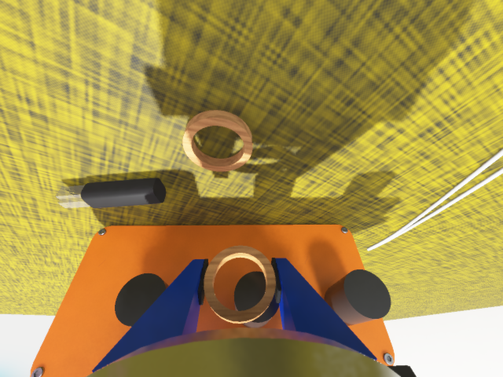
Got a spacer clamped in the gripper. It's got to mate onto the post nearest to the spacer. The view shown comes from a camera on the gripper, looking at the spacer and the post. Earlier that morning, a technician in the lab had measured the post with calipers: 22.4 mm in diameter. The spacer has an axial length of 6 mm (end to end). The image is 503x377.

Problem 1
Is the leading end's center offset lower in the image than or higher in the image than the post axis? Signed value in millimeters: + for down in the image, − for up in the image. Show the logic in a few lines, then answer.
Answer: Leading end at (240, 283), post at (257, 295)
Gap along the axis ≈ 9.0 mm
Pushed straight on, it lands at (240, 287)
Its miss has a component of 7.0 px up in the image
Scale that way ≈ 2.25 px/mm
Offset = 7.0 / 2.25 = 3.1 mm
Answer: -3.1
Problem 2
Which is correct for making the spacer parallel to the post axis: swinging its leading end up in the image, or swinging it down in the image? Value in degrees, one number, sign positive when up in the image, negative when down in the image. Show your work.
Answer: Leading end at (240, 283)
10 mm back along its center line: (240, 276)
If it were straight, that would be at (240, 276)
The difference has a component of 0.0 px down in the image
At about 2.51 px/mm, that's 0.0 / 2.51 = 0.0 mm
Its tail end leans asin(0.0 / 10) = 0° that way
Answer: 0
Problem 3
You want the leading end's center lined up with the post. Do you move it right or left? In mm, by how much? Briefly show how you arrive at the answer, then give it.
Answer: Leading end at (240, 283), post at (257, 295)
Gap along the axis ≈ 9.0 mm
Pushed straight on, it lands at (240, 287)
Its miss has a component of 17.3 px left
Scale that way ≈ 2.06 px/mm
Offset = 17.3 / 2.06 = 8.4 mm
Answer: right, 8.4 mm
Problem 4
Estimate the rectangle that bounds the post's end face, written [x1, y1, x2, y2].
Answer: [234, 271, 280, 322]
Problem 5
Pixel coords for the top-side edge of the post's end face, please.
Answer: (256, 271)
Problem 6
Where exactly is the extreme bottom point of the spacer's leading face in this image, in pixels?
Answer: (238, 323)
